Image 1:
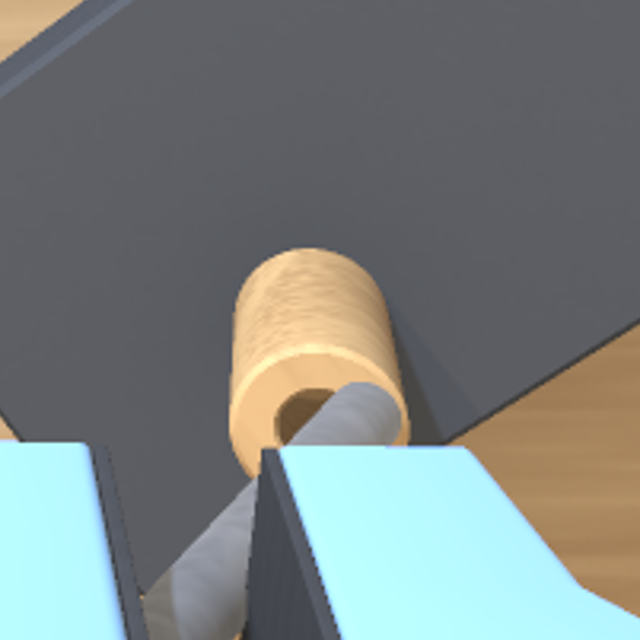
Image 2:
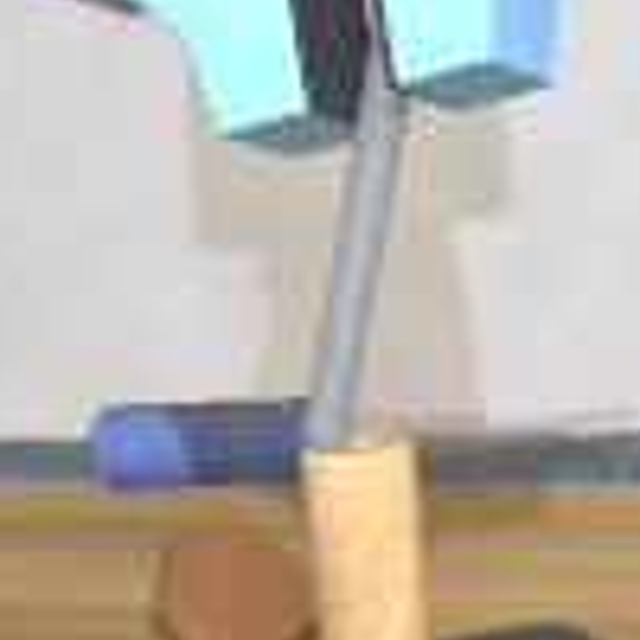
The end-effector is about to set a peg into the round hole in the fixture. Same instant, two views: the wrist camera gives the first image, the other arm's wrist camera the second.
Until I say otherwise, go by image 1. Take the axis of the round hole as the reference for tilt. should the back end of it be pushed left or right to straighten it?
right
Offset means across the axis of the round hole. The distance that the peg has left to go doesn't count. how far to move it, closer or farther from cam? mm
farther, 1.0 mm
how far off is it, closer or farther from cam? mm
closer, 1.0 mm
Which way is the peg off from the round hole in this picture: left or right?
right
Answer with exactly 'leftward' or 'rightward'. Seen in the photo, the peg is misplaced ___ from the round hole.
rightward
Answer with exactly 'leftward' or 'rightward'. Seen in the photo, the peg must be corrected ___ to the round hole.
leftward
